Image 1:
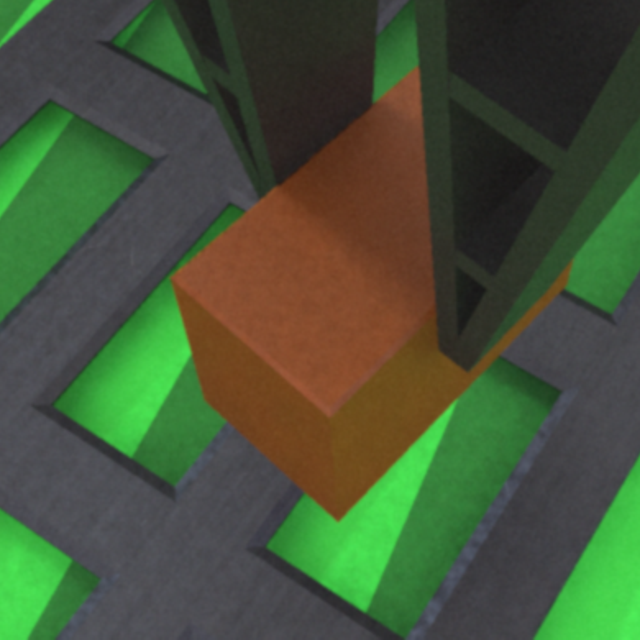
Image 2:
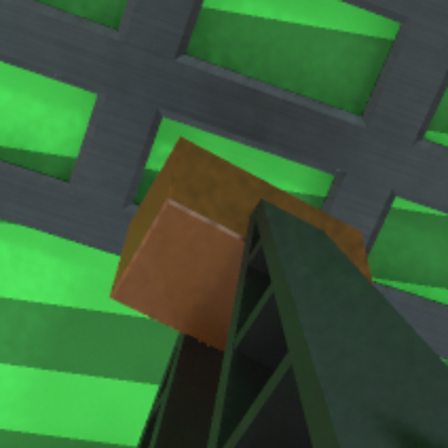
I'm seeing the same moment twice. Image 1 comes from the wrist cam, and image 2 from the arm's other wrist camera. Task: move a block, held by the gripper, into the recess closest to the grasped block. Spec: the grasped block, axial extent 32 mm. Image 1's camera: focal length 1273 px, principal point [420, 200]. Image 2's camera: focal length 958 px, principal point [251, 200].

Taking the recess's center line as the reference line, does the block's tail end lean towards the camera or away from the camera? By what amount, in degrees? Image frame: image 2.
away, 1 deg
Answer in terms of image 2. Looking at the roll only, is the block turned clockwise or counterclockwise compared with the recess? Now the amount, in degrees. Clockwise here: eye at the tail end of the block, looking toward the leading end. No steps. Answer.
clockwise, 9 deg
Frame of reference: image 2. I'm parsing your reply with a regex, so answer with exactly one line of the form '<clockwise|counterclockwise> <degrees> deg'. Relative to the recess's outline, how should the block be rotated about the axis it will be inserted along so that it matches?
counterclockwise 9 deg
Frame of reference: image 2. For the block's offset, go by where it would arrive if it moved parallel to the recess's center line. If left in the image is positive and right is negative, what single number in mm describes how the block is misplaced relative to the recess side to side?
-2.5 mm
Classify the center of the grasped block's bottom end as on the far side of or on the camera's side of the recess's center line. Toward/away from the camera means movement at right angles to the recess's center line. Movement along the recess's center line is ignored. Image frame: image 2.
camera's side
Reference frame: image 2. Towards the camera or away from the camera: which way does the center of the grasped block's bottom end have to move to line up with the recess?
away
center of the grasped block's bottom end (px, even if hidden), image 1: [391, 343]
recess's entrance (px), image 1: [419, 463]
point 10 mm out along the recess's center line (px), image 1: [421, 435]
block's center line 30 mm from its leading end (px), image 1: [393, 218]
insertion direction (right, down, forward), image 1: [-0.02, 0.56, 0.83]
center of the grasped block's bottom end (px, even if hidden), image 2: [245, 226]
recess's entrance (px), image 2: [233, 191]
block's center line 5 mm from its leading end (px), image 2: [245, 237]
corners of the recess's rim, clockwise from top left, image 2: [162, 118], [336, 177], [300, 259], [132, 205]
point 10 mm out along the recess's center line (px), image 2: [233, 207]
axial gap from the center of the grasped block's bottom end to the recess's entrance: 30.9 mm
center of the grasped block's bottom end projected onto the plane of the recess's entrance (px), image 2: [243, 172]
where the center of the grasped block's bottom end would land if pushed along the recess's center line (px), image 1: [390, 441]
